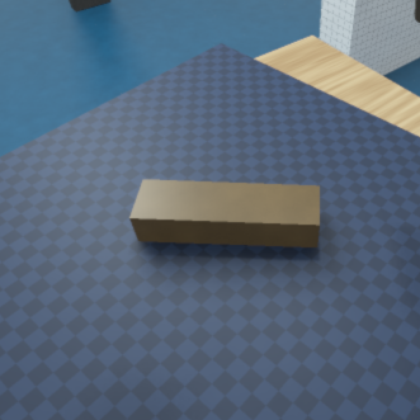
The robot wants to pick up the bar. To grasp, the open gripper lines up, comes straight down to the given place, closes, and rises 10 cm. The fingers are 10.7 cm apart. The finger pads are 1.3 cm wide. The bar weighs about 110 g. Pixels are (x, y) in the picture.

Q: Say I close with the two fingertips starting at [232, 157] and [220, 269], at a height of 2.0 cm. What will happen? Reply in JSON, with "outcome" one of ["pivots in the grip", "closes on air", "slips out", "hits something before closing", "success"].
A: {"outcome": "success"}
